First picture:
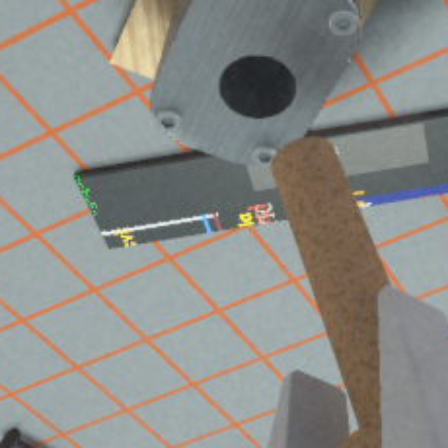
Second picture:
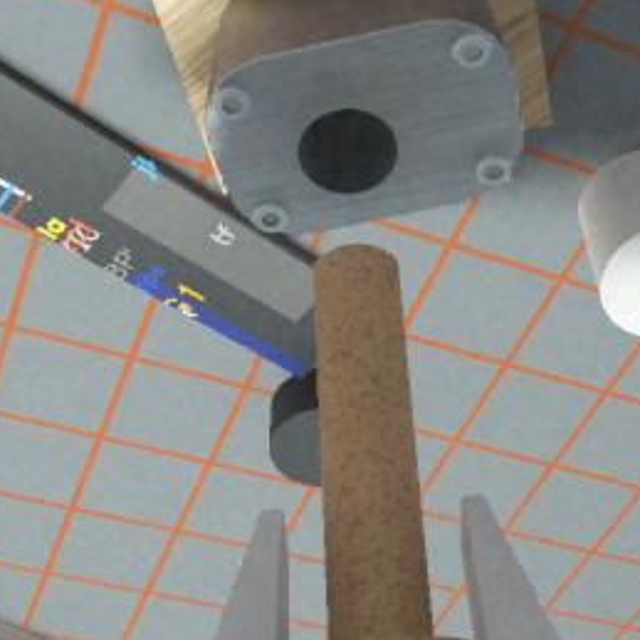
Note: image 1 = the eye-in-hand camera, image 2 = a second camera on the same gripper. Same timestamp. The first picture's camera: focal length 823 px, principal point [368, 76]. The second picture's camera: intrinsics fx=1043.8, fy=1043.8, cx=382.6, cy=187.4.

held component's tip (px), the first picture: [301, 156]
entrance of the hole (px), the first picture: [257, 87]
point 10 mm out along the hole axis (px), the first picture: [255, 118]
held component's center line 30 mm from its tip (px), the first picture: [354, 296]
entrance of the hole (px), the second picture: [348, 152]
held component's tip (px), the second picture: [355, 263]
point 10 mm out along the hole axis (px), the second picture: [350, 190]
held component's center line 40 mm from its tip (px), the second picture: [374, 544]
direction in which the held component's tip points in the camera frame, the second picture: [-0.07, -0.81, 0.58]
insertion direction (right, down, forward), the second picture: [-0.06, -0.56, 0.83]
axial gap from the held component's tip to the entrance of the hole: 13 mm
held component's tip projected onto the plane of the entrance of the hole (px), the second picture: [351, 210]
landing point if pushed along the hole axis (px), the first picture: [301, 112]

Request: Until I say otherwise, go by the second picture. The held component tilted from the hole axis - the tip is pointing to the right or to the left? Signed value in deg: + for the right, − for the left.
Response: -0.1

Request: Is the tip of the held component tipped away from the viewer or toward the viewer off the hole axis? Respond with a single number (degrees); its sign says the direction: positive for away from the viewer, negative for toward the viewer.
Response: -20.6

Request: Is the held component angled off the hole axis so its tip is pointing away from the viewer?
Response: no

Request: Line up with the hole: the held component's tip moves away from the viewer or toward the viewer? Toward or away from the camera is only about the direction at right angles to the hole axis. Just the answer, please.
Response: toward

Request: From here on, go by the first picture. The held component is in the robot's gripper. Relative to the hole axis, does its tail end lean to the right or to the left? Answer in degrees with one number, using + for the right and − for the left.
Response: 17.3

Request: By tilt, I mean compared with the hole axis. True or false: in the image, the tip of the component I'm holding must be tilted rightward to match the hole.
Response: True
